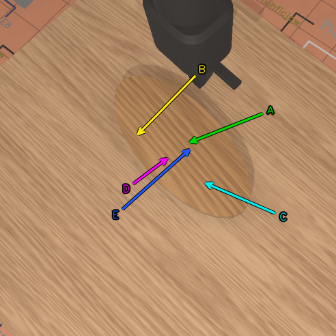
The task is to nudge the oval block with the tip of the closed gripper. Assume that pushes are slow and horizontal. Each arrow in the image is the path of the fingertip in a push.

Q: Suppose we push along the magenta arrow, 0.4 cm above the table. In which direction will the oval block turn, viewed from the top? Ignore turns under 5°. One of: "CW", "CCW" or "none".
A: none

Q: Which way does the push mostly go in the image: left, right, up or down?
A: right

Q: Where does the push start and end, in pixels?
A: From (133, 183) to (166, 158)
